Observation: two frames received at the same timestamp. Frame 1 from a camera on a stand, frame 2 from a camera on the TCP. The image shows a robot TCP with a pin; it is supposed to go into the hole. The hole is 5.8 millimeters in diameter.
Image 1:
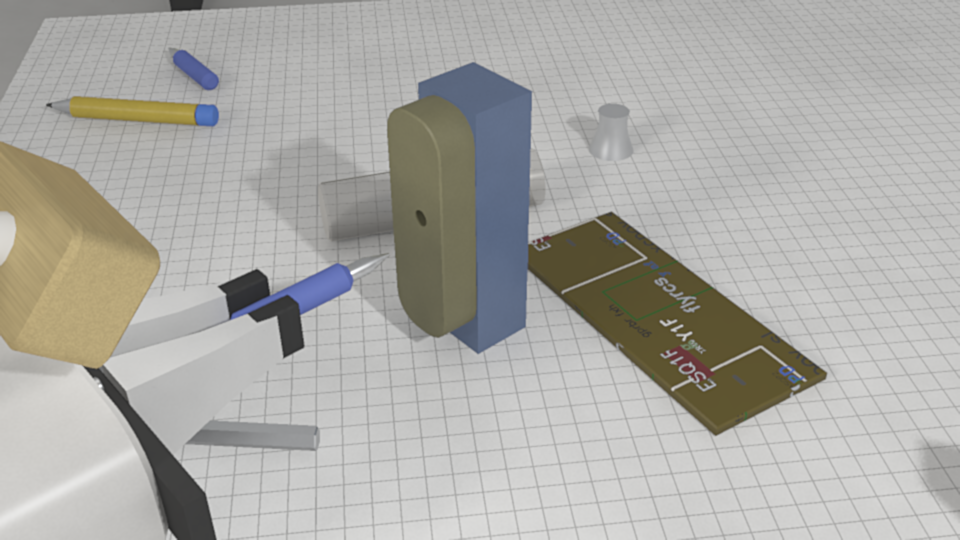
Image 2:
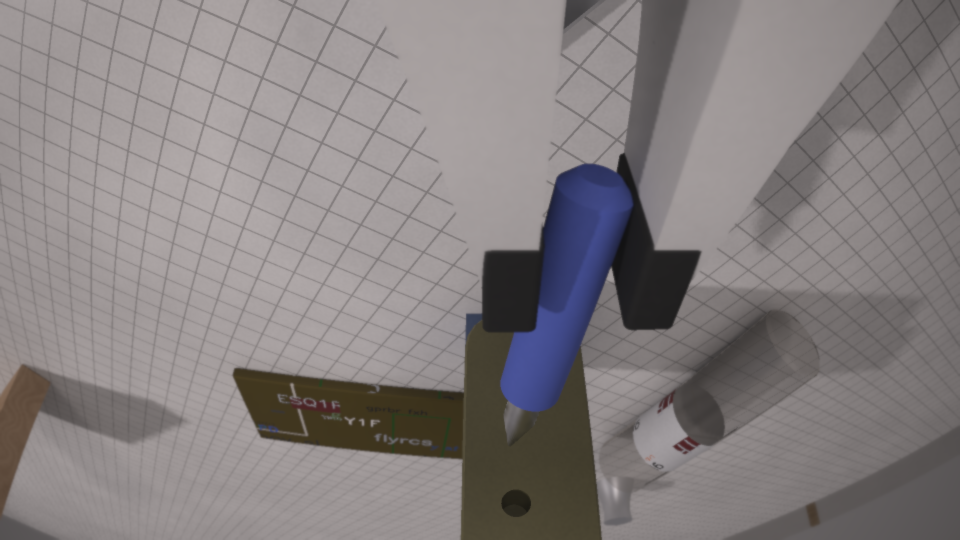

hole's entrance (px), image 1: x=420, y=218
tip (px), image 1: x=389, y=254
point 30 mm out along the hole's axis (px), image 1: x=343, y=254
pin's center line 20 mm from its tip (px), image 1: x=332, y=281
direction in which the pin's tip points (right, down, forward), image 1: [0.84, -0.44, 0.31]
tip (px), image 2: x=509, y=444
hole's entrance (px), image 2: x=516, y=503
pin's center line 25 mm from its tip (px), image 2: x=543, y=348
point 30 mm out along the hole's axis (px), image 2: x=525, y=440
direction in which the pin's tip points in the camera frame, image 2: [-0.16, 0.78, 0.61]
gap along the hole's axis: 14.2 mm
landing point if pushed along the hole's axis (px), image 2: x=507, y=472
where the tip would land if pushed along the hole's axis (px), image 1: x=424, y=237

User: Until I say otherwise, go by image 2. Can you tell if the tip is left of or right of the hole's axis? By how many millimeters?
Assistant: 2.4 mm left

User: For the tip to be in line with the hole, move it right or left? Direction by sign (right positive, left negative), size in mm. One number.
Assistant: 2.4

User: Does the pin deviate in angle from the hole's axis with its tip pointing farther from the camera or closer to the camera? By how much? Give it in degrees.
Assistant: 10.7 deg closer

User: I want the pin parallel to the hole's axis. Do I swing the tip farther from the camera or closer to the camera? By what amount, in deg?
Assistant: 10.7 deg farther

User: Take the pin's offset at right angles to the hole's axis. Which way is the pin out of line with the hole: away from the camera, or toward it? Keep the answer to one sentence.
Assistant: It is out of line away from the camera.

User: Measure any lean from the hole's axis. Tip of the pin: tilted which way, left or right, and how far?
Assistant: 8.4° to the left
